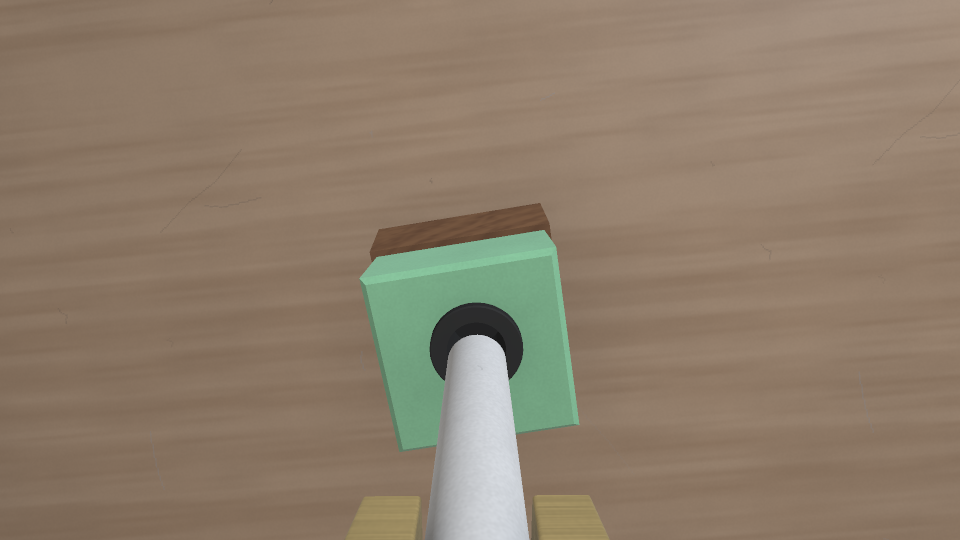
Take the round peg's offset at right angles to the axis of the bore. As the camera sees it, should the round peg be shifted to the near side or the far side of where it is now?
the near side
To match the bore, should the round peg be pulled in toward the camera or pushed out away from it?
Pulled in
